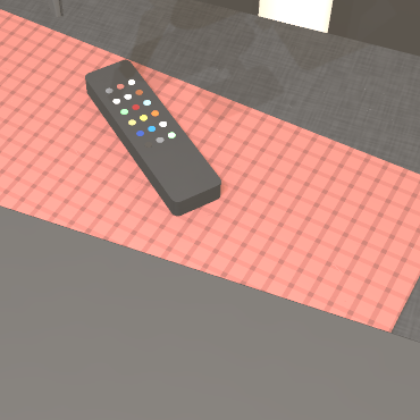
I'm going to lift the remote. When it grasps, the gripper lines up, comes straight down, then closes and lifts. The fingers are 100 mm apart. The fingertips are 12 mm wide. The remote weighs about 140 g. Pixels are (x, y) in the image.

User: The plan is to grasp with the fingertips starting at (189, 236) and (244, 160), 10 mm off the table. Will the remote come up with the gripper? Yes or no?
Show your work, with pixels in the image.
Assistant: Way in: clear.
The fingers overlap it by 9 mm from their tips.
They only catch its edge, so the first finger pushes it aside.
Answer: No
